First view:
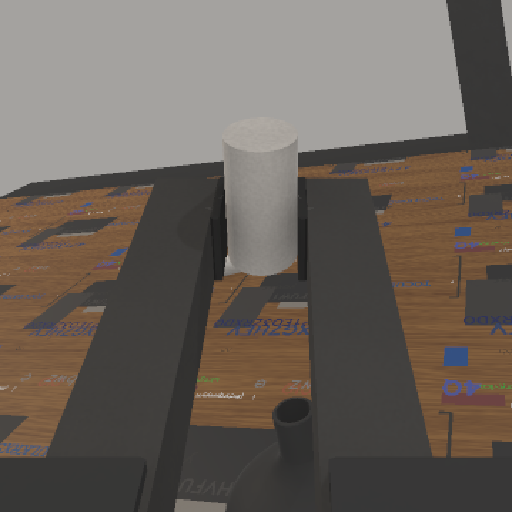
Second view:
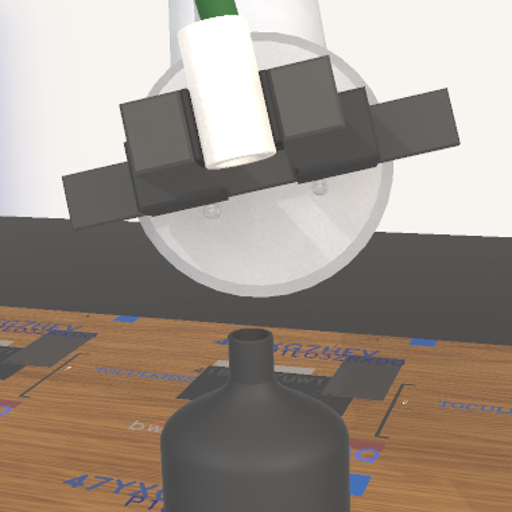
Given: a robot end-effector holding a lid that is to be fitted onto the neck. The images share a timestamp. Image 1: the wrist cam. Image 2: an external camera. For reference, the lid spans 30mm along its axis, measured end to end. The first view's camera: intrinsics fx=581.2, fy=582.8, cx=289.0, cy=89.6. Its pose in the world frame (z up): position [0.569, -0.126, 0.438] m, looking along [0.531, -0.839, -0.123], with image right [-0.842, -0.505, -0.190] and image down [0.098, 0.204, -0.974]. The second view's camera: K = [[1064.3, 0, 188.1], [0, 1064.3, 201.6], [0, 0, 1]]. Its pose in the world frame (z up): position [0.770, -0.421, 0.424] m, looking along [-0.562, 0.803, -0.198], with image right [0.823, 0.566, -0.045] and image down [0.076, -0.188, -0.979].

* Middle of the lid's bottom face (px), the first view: [262, 253]
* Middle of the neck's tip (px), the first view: [292, 410]
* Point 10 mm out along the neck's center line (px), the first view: [284, 371]
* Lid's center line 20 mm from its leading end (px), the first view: [261, 177]
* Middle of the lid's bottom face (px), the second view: [241, 161]
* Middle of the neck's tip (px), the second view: [250, 334]
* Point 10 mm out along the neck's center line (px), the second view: [248, 292]
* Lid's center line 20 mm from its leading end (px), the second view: [222, 72]
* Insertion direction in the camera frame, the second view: [0.05, 0.98, 0.20]
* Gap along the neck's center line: 0.0396 m
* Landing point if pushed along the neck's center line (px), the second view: [247, 334]
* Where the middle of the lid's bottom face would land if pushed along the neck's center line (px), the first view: [295, 410]
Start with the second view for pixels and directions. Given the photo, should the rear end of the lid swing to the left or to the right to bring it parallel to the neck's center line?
Right
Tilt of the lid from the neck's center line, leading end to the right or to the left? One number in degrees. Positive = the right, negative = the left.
+10.3
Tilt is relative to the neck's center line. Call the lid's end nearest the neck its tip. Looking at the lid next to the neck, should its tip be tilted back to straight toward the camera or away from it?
Its tip should be tilted back away from the camera.
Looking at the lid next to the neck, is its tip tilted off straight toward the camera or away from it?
Its tip is tilted off toward the camera.
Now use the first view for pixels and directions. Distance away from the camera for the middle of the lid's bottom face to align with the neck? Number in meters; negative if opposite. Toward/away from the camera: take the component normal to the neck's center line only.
+0.0004
